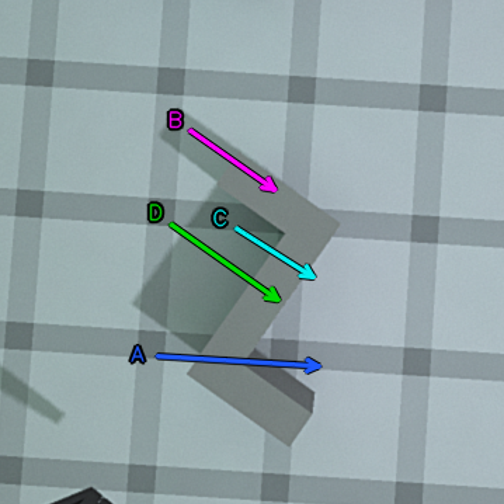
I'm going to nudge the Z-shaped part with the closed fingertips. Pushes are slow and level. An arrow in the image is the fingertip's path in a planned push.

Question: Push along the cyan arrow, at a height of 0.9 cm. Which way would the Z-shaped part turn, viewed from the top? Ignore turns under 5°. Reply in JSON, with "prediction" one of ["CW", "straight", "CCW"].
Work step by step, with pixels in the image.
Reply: The push goes from (236, 228) to (312, 276).
In the image, it goes mostly right.
The center of mass is at (268, 294).
The push's line passes above the center of mass.
Pushing right, above the center of mass, turns it clockwise.
Answer: {"prediction": "CW"}
